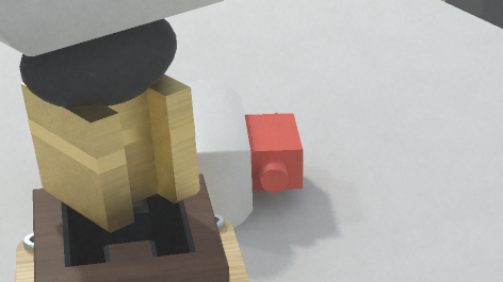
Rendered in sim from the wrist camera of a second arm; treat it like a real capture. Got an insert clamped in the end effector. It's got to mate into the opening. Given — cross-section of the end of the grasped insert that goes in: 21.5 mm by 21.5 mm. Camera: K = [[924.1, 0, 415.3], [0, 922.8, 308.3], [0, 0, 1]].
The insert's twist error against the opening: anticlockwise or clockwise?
The twist error is anticlockwise.

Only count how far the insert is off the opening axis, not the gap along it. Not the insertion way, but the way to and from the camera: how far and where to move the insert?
4.7 mm closer to the camera

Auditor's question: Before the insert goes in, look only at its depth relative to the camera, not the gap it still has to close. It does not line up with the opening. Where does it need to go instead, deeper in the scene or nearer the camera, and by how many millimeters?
Nearer the camera, 4.7 mm

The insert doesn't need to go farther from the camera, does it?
No, it doesn't.
